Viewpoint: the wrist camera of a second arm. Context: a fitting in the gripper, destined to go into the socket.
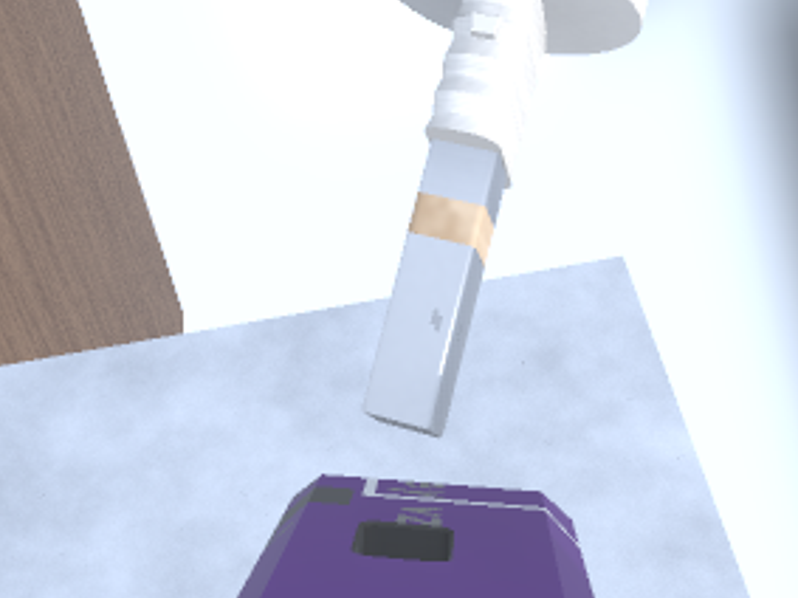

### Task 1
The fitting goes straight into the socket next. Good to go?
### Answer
Not yet. Swing the fitting's rear end 12° left and 13° closer to the camera, pivoting on its tip. Roll it 8° counterclockwise, as seen from its rear end. Move the fitting 4.9 mm closer to the camera. Then guide it straight in.

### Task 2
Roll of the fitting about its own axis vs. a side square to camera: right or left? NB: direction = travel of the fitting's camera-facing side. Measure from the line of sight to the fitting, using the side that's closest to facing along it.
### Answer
Left

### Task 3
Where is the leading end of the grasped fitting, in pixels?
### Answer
(402, 425)

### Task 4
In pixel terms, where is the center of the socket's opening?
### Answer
(403, 540)

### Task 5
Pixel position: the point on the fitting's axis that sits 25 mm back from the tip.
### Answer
(499, 44)

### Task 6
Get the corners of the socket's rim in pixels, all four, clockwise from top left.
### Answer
(363, 520), (450, 527), (448, 562), (353, 553)

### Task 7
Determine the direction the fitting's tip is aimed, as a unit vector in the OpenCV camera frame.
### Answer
[-0.28, 0.94, -0.19]

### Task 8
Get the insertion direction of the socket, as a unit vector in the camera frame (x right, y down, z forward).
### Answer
[-0.04, 1.00, -0.01]

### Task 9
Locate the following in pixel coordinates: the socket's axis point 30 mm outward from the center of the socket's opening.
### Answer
(422, 18)

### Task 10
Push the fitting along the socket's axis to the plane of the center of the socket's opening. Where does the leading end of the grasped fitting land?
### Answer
(399, 519)
